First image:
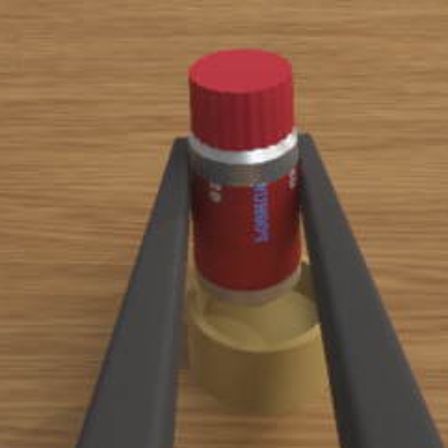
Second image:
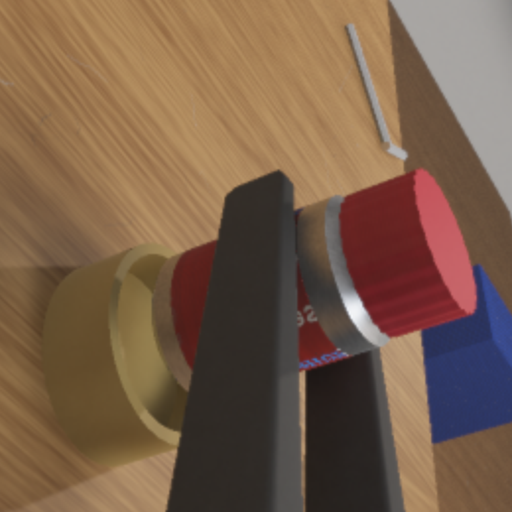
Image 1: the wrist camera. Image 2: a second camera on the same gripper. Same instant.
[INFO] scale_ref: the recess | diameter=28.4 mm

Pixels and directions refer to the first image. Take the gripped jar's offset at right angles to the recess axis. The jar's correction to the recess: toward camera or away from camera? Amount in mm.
Away from camera, 1.4 mm.
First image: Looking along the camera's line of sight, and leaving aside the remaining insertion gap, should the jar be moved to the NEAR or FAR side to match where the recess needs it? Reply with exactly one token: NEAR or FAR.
FAR
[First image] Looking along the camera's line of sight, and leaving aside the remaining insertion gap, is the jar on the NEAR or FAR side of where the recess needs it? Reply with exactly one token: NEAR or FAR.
NEAR
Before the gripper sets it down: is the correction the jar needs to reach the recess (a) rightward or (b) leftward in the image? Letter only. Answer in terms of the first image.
a
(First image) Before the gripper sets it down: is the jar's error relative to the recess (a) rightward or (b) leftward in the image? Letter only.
b
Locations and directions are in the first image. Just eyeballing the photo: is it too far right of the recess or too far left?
It's too far left.
